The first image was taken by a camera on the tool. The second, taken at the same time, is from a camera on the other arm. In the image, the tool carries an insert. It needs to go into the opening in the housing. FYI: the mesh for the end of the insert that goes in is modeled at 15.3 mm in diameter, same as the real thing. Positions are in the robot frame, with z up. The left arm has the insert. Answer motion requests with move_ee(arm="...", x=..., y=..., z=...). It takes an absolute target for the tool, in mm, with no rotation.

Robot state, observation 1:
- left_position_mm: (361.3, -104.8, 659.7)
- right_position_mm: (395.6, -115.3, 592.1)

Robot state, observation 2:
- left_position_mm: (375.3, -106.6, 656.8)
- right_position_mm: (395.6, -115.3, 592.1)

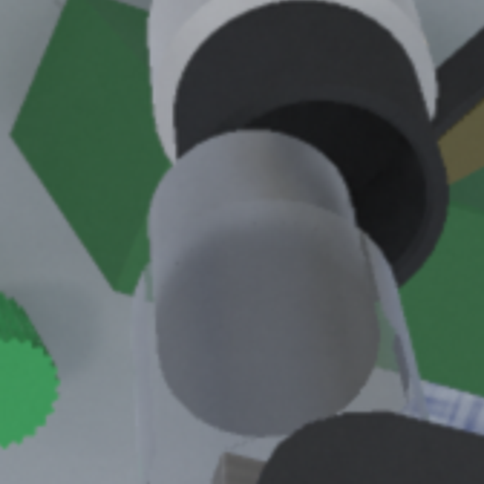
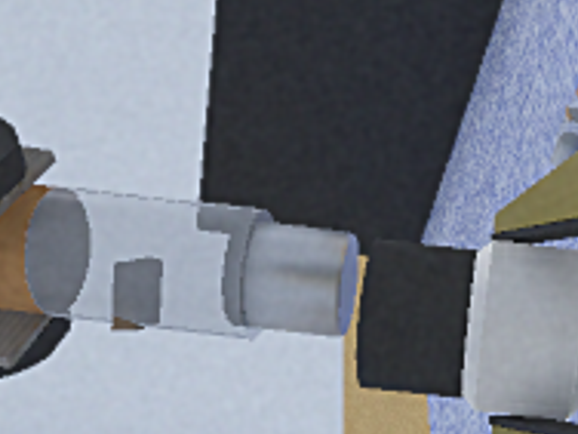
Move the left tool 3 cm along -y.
move_ee(arm="left", x=375.3, y=-136.6, z=656.8)
